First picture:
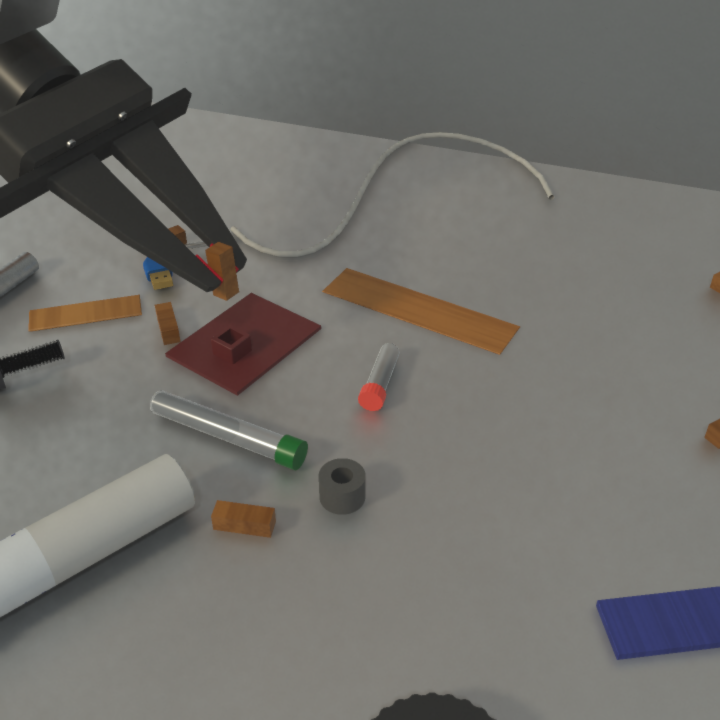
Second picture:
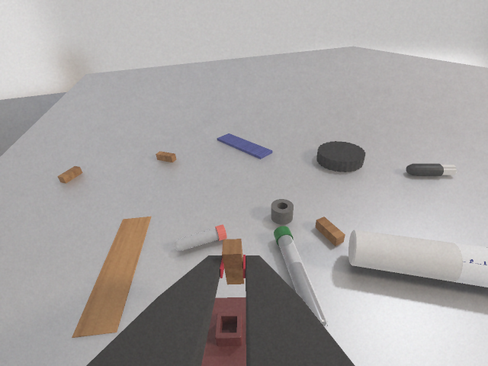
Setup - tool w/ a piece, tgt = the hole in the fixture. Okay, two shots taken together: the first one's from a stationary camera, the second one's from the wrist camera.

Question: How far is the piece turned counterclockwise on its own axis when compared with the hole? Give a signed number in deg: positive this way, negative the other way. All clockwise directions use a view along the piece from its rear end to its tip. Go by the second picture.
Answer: 0

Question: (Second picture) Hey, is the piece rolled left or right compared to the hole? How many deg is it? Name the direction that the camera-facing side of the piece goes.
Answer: 0°

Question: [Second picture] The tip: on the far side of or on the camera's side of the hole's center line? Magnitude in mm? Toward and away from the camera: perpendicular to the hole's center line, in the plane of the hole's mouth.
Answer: far side, 6.6 mm

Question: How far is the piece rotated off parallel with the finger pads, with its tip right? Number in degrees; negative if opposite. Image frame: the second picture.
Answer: 3

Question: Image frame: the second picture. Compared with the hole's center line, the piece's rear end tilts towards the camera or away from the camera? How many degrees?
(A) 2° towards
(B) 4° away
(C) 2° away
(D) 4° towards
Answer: D

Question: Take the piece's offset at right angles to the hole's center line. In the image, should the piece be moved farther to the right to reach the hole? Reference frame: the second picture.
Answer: No

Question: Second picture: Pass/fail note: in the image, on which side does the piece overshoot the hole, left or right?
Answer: Right

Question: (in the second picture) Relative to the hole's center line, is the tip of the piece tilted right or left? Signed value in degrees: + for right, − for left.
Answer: 1

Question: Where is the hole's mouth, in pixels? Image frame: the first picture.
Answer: (230,336)

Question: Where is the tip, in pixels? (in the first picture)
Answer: (226,293)

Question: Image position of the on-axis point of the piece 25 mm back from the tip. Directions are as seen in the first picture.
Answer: (219,252)

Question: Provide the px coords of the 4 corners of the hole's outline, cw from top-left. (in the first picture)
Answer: (217,337), (230,328), (244,335), (231,345)

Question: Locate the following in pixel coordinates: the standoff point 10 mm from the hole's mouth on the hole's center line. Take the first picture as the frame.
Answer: (228,322)

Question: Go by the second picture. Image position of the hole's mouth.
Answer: (228,324)

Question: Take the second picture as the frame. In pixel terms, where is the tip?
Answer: (235,276)

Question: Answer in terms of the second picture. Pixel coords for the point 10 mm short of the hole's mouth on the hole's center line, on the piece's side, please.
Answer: (227,315)

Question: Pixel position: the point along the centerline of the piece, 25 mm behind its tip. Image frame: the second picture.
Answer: (232,248)

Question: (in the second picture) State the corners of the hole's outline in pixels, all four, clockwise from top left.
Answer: (221,316), (237,315), (236,332), (219,332)

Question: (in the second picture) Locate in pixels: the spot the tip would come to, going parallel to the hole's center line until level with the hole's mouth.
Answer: (239,311)

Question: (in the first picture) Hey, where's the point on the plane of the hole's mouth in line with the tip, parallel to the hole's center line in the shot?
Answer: (232,348)
